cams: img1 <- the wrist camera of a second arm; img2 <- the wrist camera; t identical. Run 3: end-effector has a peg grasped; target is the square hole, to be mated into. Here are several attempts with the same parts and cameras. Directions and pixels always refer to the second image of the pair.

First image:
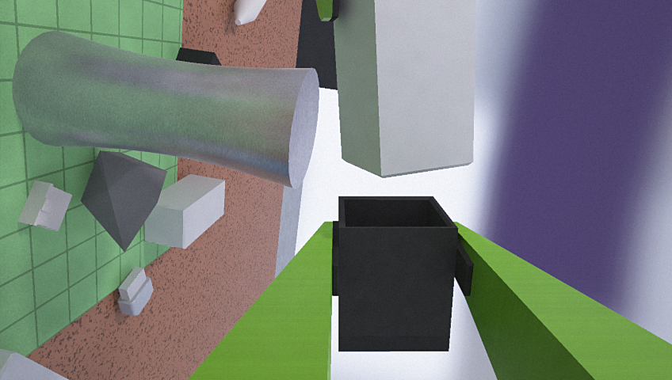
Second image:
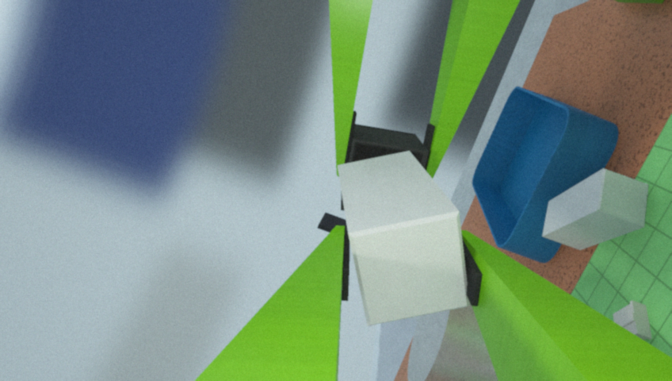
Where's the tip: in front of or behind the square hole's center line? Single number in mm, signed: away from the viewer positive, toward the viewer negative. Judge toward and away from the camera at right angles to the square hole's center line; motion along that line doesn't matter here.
-1

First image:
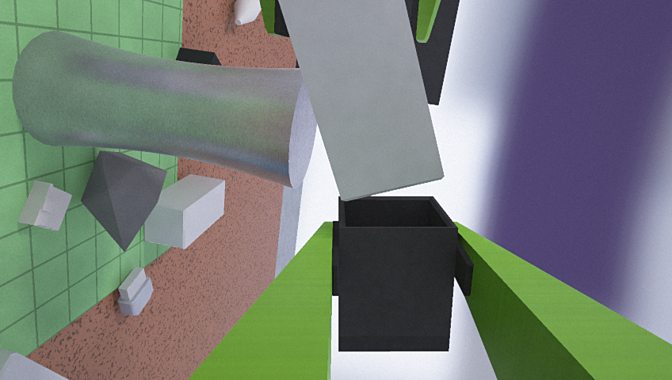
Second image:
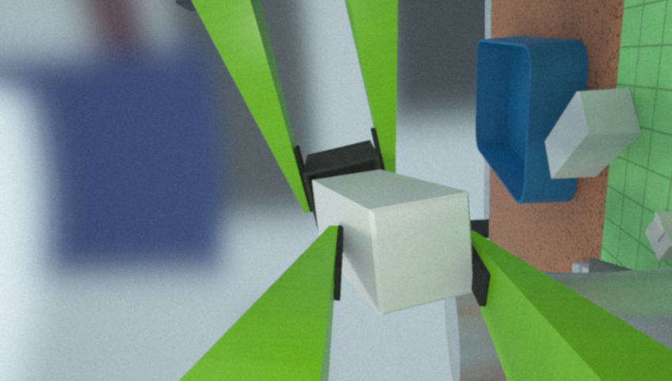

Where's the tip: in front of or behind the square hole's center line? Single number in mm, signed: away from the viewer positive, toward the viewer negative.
0

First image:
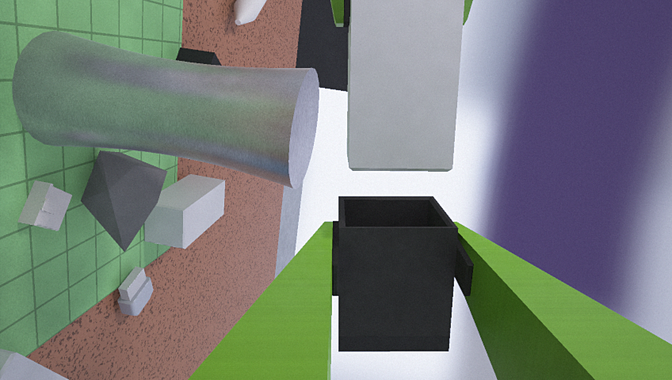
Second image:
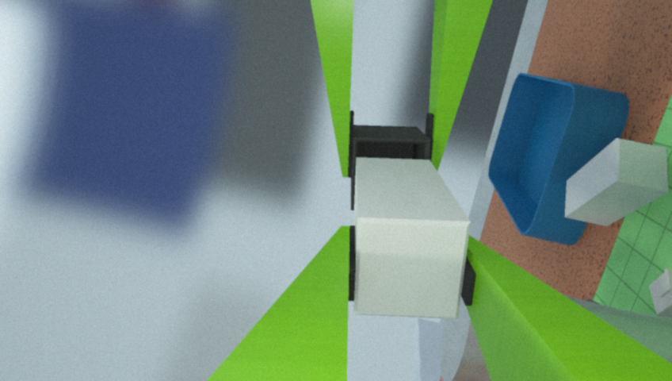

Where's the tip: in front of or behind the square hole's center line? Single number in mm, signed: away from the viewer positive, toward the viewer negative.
3

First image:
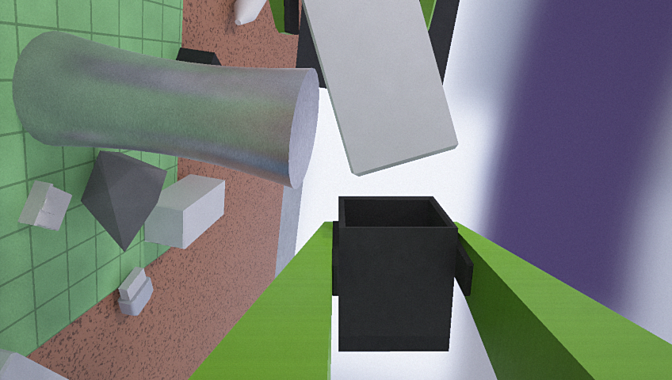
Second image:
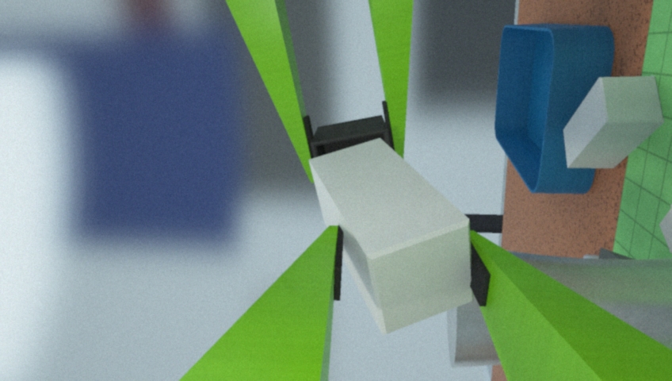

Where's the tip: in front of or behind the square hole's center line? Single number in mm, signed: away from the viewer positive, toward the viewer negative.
-1
